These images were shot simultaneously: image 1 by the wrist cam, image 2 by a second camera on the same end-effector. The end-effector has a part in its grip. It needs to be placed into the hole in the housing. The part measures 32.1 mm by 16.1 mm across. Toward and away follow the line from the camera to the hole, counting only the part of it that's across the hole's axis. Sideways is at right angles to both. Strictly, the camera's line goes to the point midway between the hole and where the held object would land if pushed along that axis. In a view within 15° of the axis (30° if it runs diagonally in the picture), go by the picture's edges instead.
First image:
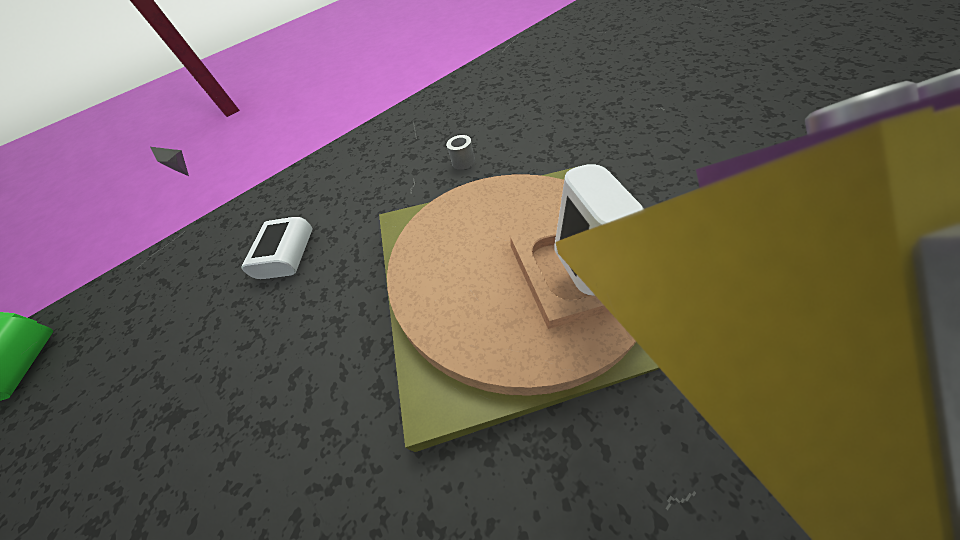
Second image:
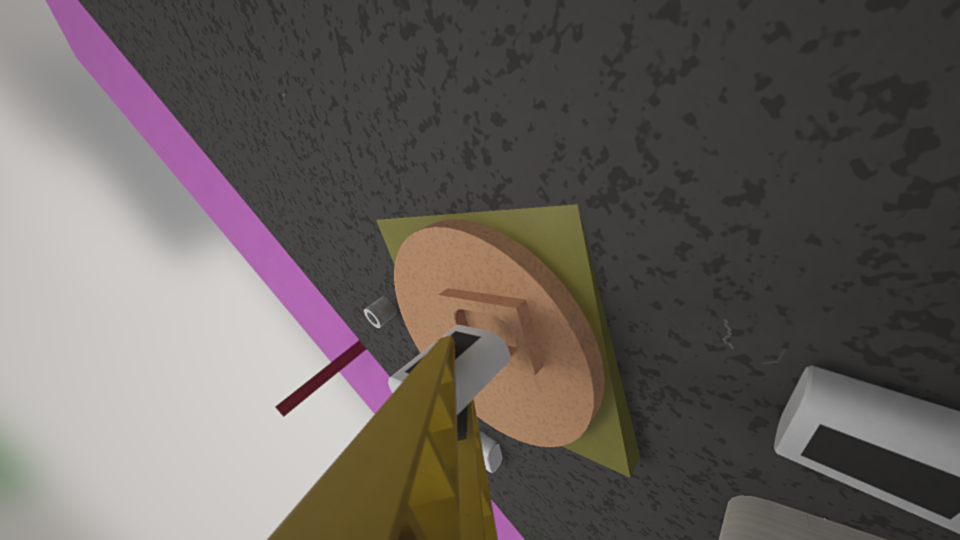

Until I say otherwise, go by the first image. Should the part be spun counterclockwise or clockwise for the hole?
Clockwise
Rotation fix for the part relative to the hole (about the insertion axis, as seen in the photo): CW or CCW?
CW
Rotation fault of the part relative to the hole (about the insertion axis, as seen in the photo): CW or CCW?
CCW
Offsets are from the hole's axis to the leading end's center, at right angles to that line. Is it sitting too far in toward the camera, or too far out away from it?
Too far in toward the camera
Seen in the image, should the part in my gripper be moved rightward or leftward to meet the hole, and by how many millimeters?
Leftward, 8.2 mm
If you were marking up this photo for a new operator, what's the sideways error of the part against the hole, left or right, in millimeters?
Right, 8.2 mm
